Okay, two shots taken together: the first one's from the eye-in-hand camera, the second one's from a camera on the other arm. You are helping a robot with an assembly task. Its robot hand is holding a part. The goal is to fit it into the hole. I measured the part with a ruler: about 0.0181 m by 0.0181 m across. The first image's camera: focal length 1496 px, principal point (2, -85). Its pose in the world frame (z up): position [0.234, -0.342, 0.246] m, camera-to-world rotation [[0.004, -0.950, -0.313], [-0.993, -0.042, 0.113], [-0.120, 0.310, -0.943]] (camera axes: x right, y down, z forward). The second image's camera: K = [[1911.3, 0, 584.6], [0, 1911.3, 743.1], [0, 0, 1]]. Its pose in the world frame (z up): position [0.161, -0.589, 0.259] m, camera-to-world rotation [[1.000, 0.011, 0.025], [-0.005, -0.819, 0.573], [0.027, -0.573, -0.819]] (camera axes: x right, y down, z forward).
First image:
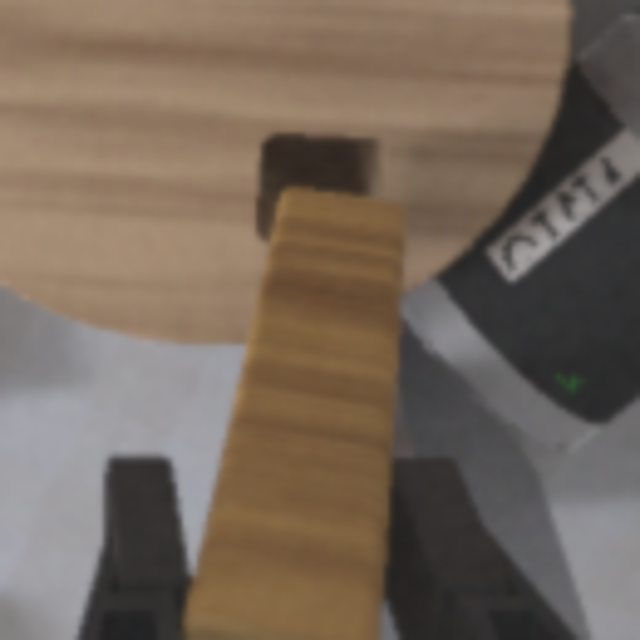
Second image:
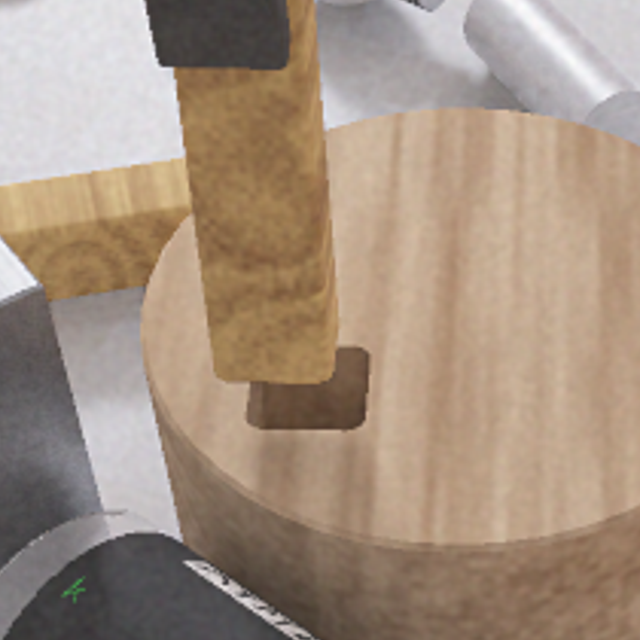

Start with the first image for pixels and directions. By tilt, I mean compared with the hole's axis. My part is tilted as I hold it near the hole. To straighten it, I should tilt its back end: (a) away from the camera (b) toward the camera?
a

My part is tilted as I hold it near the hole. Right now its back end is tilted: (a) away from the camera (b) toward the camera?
b

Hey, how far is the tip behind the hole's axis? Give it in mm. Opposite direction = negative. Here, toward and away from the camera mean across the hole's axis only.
4

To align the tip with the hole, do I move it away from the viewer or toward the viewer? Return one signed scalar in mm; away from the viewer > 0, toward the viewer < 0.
-4

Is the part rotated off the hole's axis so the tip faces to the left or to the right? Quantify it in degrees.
9° right

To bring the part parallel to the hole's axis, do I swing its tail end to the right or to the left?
right

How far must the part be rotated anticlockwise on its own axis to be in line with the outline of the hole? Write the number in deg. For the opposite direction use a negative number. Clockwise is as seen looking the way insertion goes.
0

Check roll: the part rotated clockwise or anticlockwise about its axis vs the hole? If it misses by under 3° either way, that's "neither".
neither

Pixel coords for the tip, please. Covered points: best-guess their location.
(339, 247)

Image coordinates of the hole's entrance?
(321, 192)

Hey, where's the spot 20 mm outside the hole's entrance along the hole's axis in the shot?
(332, 261)

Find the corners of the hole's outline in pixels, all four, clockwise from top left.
(261, 131), (390, 139), (380, 251), (254, 243)

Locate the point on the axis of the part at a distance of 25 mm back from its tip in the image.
(325, 342)

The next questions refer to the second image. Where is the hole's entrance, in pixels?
(309, 386)

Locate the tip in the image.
(278, 352)

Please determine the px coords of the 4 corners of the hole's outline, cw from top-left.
(255, 344), (371, 346), (364, 430), (243, 428)

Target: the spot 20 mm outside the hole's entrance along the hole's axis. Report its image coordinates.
(296, 291)

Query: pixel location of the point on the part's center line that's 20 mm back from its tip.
(266, 238)

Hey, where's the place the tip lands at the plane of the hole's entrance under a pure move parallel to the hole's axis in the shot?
(284, 396)

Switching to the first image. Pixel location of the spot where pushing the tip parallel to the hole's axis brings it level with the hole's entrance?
(334, 214)
